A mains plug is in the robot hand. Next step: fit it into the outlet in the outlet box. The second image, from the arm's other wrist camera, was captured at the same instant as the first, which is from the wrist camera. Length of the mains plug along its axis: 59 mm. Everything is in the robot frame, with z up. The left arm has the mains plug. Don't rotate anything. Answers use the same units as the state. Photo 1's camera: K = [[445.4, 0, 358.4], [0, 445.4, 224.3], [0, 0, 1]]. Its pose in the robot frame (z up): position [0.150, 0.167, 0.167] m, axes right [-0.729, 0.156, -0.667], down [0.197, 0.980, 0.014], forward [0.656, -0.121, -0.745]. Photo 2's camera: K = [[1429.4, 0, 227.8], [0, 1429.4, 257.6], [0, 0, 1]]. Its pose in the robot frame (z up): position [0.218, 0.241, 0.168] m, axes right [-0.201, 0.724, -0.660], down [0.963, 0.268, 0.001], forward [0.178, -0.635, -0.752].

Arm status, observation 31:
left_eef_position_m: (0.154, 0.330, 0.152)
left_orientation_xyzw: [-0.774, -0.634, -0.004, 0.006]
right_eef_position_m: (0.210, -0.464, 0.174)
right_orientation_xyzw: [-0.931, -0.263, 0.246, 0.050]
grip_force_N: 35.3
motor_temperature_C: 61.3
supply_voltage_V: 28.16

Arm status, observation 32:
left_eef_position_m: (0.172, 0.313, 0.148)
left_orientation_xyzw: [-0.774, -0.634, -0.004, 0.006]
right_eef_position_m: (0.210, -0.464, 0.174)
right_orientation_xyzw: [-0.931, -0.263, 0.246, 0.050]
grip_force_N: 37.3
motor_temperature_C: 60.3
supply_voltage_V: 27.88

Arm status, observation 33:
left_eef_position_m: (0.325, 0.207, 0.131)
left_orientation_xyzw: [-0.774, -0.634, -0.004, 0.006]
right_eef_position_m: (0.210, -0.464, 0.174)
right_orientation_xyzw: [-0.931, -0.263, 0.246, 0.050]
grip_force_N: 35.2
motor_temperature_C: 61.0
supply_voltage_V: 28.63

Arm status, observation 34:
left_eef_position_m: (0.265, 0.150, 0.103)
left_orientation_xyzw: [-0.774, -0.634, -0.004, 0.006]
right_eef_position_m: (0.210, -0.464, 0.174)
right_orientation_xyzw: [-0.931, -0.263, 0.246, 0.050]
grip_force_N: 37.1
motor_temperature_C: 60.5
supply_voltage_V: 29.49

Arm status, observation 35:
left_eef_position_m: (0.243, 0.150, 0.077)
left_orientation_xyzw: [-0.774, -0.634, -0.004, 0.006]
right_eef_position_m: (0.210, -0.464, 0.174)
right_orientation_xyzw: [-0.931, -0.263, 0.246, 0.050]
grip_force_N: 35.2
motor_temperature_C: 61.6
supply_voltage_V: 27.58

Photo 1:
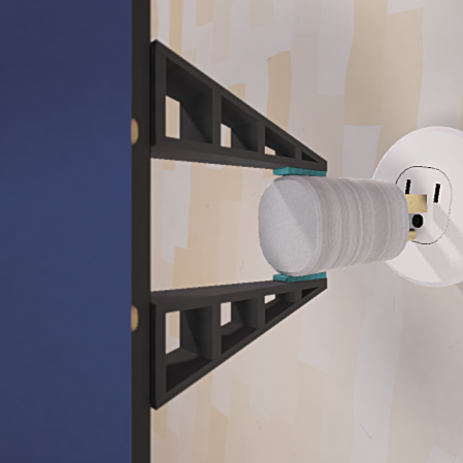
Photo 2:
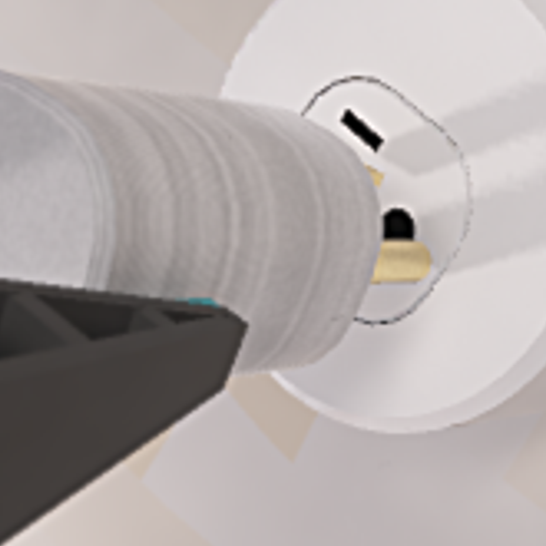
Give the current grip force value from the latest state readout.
35.2 N

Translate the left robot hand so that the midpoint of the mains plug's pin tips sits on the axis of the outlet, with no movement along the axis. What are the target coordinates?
(0.240, 0.146, 0.077)

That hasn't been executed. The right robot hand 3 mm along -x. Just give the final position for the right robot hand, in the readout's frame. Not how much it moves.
(0.207, -0.464, 0.174)
